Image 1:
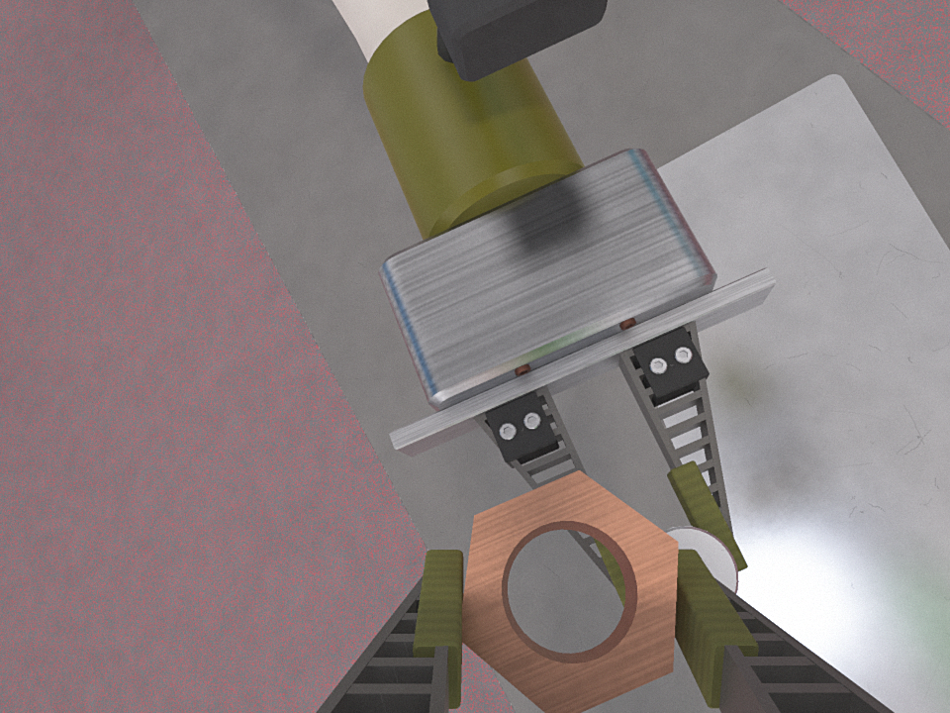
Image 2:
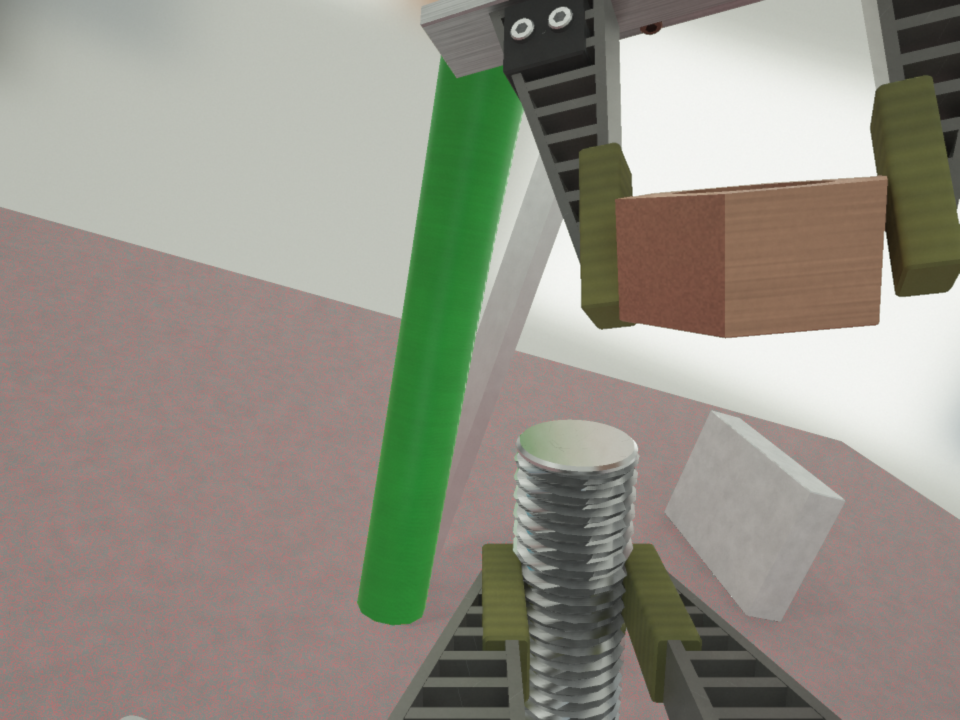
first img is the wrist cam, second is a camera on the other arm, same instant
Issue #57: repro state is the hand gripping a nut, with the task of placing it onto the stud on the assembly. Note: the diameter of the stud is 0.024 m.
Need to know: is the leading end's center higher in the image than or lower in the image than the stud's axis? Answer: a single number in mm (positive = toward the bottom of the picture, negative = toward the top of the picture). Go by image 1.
+4.0
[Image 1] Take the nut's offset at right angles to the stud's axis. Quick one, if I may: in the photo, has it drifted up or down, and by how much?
Down, 4.0 mm
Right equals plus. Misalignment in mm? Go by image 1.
-28.0 mm
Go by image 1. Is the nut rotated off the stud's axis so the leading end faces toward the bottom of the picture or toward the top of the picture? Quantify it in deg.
1° up
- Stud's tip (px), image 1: (689, 574)
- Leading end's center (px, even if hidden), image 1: (566, 589)
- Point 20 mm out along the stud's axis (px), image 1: (697, 570)
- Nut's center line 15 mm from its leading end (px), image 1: (568, 589)
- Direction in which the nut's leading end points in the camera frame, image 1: [0.10, 0.32, 0.94]
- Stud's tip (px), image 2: (576, 441)
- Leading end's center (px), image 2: (749, 309)
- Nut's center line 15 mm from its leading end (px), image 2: (750, 220)
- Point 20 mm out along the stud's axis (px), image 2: (581, 340)
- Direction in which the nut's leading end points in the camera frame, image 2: [0.09, 0.97, 0.24]
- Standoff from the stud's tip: 27.2 mm
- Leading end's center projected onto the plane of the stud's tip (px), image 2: (732, 455)
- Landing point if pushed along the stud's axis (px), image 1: (574, 592)
